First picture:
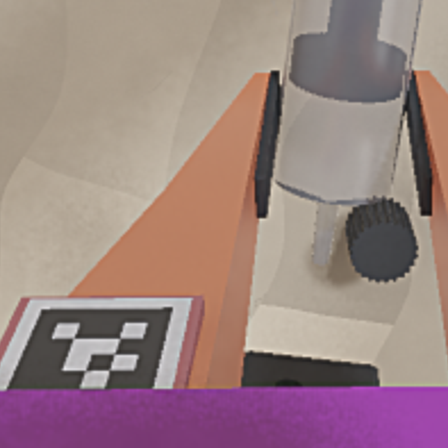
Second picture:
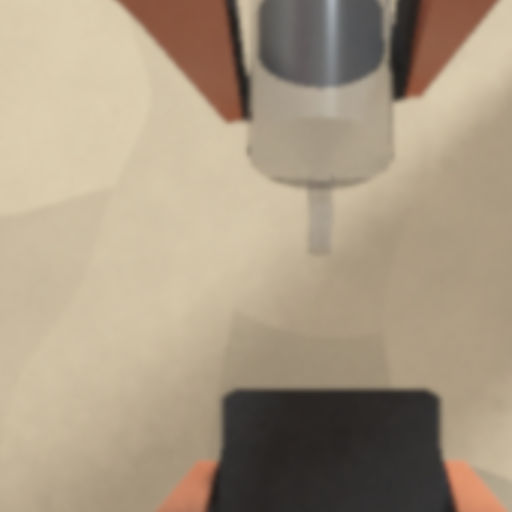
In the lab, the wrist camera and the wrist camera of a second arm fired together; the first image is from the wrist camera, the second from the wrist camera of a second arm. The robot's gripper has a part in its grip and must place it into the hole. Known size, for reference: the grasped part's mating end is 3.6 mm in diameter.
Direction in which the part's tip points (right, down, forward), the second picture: [0.00, 0.95, -0.32]
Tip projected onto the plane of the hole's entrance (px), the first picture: (301, 388)
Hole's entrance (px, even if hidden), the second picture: (302, 423)
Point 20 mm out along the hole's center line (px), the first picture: (304, 279)
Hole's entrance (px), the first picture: (289, 387)
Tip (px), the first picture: (320, 260)
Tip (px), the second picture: (320, 251)
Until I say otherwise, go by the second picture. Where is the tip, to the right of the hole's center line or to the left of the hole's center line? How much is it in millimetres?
Right, 2.2 mm
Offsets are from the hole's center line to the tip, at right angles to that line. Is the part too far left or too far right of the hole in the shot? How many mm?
Right, 2.2 mm
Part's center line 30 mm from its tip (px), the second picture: (320, 54)
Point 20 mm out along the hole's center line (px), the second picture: (303, 277)
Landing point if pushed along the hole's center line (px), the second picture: (319, 424)
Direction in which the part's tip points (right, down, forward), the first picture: [-0.13, 0.97, 0.21]
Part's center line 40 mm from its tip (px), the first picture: (353, 24)
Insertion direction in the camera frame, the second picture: [0.00, 0.95, -0.32]
